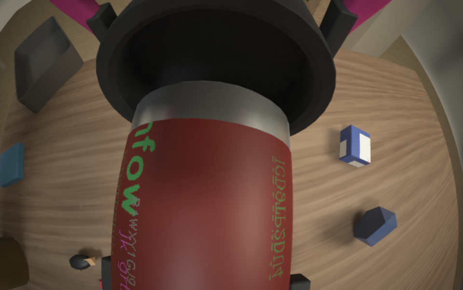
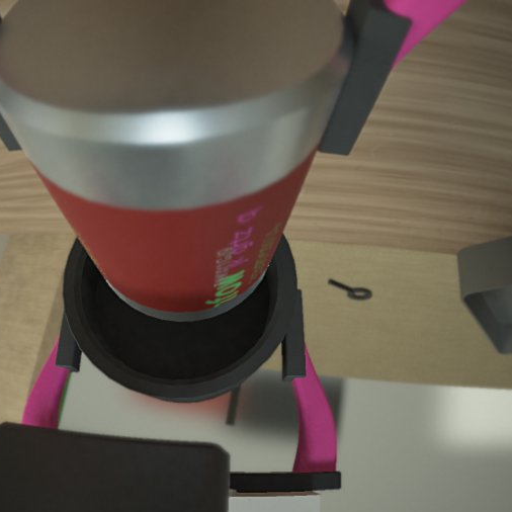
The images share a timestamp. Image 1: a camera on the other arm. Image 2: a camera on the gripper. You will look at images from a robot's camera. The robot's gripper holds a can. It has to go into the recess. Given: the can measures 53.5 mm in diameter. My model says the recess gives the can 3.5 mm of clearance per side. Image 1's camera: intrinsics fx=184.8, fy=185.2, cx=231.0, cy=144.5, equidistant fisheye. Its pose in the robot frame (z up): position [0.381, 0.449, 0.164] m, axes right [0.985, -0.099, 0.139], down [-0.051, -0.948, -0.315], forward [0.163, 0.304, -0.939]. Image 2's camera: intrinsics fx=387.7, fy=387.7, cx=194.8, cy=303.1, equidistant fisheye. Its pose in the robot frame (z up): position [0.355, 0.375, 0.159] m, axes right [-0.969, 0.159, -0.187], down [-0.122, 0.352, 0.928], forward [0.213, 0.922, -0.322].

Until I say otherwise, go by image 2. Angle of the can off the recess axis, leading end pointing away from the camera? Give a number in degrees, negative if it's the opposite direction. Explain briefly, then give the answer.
If it were straight, the can would be seen about 26° from end-on
It's seen about 26° from end-on
Its tail end leans 26 - 26 = 0°
So: 0
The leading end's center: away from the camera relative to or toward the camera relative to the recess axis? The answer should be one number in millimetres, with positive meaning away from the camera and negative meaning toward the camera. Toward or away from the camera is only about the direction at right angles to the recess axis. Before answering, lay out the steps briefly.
Image 2: leading end at (184,237), recess at (177,276)
Image 1: leading end at (211,127), recess at (212,105)
Let g be the gap along the axis, d the offset away from image 2's camera, and s the offset to the right in image 2
s ≈ 3.8 mm
In image 2 it looks 11.1 mm out along the axis: 0.35 g + 0.93 d - 0.04 s = 11.1
In image 1 it looks 7.6 mm out along the axis: 0.83 g + 0.52 d + 0.19 s = 7.6
Solving: g = 0.9 mm, d = 11.8 mm
So: 11.8
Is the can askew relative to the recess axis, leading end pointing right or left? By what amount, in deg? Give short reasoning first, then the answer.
Leading end at (184,237)
50 mm back along its center line: (174,124)
If it were straight, that would be at (170,125)
The difference has a component of 3.9 px right
At about 5.23 px/mm, that's 3.9 / 5.23 = 0.7 mm
Its tail end leans asin(0.7 / 50) = 1° that way, so its leading end points left
So: 1° left
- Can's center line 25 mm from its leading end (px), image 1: (204,198)
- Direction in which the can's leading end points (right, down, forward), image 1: [0.05, -0.93, 0.37]
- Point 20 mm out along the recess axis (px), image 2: (171,248)
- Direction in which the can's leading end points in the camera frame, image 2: [0.01, 0.28, 0.96]
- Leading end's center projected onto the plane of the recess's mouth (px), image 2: (184,238)
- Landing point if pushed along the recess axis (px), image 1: (211,125)
